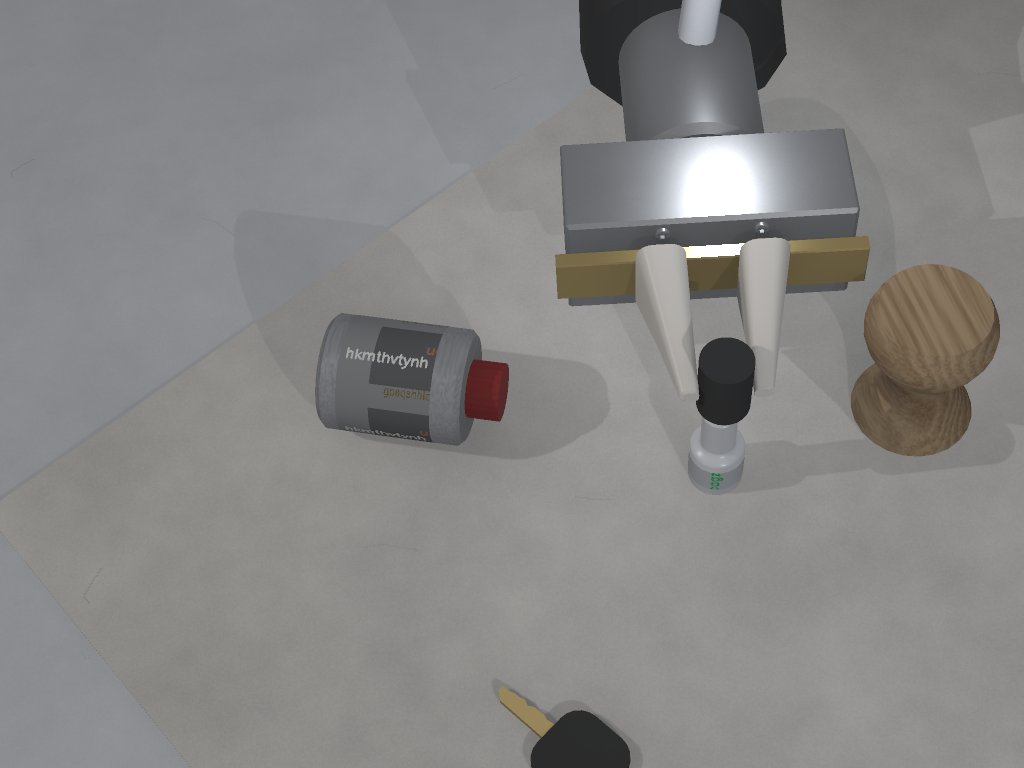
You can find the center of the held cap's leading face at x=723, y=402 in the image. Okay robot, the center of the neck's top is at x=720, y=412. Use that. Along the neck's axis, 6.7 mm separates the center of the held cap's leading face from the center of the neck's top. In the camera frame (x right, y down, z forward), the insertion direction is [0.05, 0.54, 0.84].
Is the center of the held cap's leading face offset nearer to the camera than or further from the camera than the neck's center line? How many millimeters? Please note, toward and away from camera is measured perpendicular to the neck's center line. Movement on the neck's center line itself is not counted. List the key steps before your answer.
Leading end at x=723, y=402, neck at x=720, y=412
Gap along the axis ≈ 6.7 mm
Pushed straight on, it lands at x=722, y=413
Its miss has a component of 0.5 px nearer to the camera
Scale that way ≈ 2.47 px/mm
Offset = 0.5 / 2.47 = 0.2 mm
Answer: 0.2 mm nearer

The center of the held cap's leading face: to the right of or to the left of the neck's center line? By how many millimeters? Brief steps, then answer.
Leading end at x=723, y=402, neck at x=720, y=412
Gap along the axis ≈ 6.7 mm
Pushed straight on, it lands at x=722, y=413
Its miss has a component of 1.8 px to the right
Scale that way ≈ 2.94 px/mm
Offset = 1.8 / 2.94 = 0.6 mm
Answer: 0.6 mm right

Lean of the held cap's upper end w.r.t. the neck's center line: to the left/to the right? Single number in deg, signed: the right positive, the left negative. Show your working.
Leading end at x=723, y=402
20 mm back along its center line: x=726, y=370
If it were straight, that would be at x=726, y=370
The difference has a component of 0.0 px to the right
At about 3.06 px/mm, that's 0.0 / 3.06 = 0.0 mm
Its upper end leans asin(0.0 / 20) = 0° that way
Answer: 0

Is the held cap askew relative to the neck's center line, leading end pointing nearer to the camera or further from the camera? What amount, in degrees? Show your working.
If it were straight, the held cap would be seen about 33° from end-on
It's seen about 32° from end-on
Its upper end leans 33 - 32 = 1° nearer to the camera, so its leading end points further from the camera
Answer: 1° further
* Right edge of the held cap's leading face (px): x=750, y=405
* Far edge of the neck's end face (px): x=721, y=397
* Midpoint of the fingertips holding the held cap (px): x=727, y=395
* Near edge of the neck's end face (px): x=719, y=427
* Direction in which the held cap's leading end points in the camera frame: [0.05, 0.54, 0.84]
